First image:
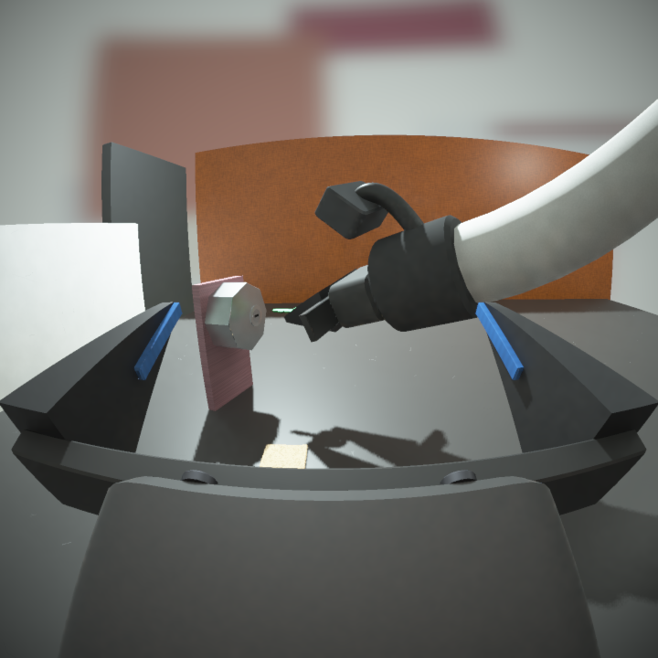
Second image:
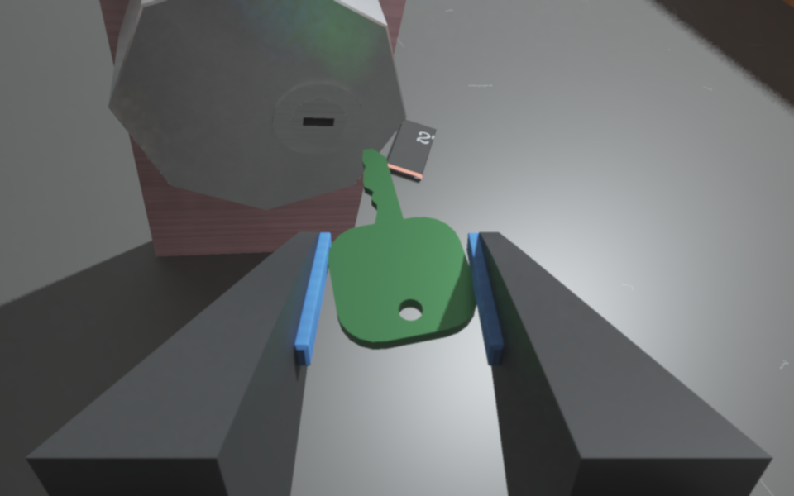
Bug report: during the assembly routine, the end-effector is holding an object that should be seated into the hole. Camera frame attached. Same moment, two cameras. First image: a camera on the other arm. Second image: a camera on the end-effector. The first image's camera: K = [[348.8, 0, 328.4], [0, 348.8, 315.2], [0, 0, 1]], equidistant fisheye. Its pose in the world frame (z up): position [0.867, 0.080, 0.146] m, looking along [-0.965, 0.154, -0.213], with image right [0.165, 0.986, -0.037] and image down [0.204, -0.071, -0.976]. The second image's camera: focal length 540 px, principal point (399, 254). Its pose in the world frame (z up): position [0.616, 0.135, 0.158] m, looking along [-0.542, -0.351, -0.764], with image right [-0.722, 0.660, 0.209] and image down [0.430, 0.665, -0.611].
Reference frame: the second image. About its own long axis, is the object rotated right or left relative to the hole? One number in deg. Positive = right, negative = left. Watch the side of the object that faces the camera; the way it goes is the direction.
-12
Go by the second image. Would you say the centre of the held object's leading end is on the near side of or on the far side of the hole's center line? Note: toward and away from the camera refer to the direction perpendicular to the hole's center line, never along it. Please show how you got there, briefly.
The second image: tip at (367, 152), hole at (318, 121)
The first image: tip at (273, 310), hole at (256, 315)
Let g be the gap along the axis, d the offset away from the second image's camera, and s the offset to the right in the second image
s ≈ 8.7 mm
In the second image it looks 7.6 mm out along the axis: 0.64 g + 0.77 d - 0.04 s = 7.6
In the first image it looks -5.1 mm across the axis (down is positive): 0.86 d - 0.52 s = -5.1
Solving: g = 13.2 mm, d = -0.7 mm
Final answer: near side
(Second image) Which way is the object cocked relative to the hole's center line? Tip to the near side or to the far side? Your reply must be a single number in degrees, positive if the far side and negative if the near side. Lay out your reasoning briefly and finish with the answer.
Tip at (367, 152)
30 mm back along its center line: (399, 270)
If it were straight, that would be at (399, 270)
The difference has a component of 0.0 px to the near side
At about 3.19 px/mm, that's 0.0 / 3.19 = 0.0 mm
Its tail end leans asin(0.0 / 30) = 0° that way
Final answer: 0
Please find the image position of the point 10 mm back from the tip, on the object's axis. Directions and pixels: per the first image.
(282, 311)
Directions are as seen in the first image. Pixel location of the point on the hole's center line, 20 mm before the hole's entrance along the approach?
(275, 316)
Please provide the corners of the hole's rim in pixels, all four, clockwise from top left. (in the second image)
(303, 117), (334, 118), (333, 126), (302, 125)
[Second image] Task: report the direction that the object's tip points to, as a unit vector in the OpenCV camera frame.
[-0.21, -0.79, 0.57]
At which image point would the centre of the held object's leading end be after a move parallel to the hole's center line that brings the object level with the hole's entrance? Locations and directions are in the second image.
(356, 110)
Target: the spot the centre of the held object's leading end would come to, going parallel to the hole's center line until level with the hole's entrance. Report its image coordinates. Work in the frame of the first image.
(260, 310)
